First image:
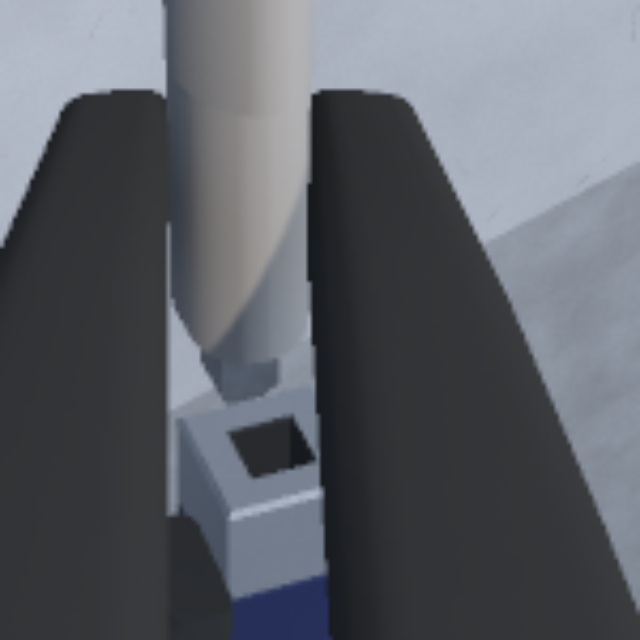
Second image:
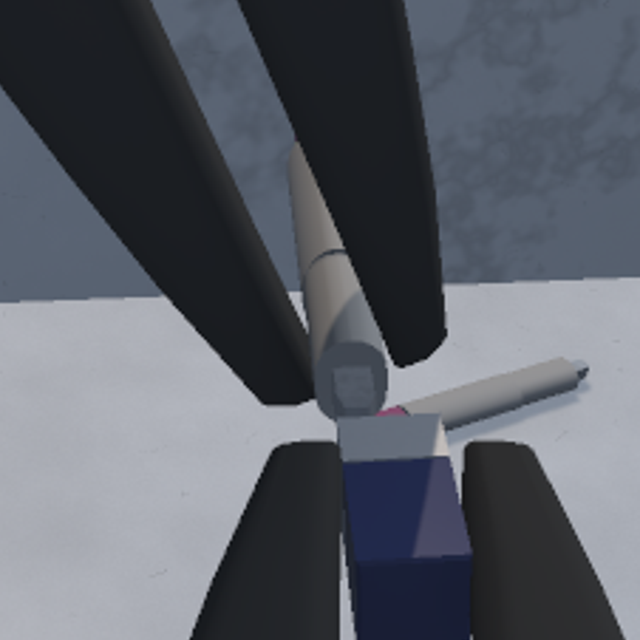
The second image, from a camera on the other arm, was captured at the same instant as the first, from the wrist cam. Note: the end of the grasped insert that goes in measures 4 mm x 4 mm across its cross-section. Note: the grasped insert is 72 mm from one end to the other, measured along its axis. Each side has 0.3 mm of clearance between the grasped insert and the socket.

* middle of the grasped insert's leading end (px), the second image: (356, 418)
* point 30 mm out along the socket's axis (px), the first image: (274, 97)
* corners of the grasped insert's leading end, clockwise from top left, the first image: (214, 381), (249, 371), (263, 396), (228, 405)
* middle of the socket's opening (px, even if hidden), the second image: (387, 456)
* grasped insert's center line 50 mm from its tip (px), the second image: (324, 208)
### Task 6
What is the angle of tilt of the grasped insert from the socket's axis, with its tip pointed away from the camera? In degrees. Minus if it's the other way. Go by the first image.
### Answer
0
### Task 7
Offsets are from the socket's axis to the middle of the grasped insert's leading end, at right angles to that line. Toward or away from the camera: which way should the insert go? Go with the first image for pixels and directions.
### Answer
Away from the camera
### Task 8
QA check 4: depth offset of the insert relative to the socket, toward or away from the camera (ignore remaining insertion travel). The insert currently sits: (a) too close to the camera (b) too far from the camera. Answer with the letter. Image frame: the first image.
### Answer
a
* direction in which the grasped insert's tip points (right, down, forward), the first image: [0.03, 0.82, 0.57]
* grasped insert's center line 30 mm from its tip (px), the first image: (237, 22)
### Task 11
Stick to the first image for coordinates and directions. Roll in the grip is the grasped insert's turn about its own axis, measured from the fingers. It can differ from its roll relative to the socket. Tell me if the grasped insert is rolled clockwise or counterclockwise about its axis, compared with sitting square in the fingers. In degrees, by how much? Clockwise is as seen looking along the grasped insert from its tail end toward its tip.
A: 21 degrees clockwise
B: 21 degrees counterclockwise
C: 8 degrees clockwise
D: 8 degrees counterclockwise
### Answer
B
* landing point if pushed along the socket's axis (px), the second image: (362, 453)
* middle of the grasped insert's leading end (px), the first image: (239, 388)
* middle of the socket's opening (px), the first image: (272, 446)
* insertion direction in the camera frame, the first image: [0.03, 0.82, 0.57]
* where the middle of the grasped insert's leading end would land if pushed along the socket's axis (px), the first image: (239, 460)
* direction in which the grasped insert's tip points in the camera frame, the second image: [0.09, 0.51, -0.85]
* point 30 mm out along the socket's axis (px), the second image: (362, 311)
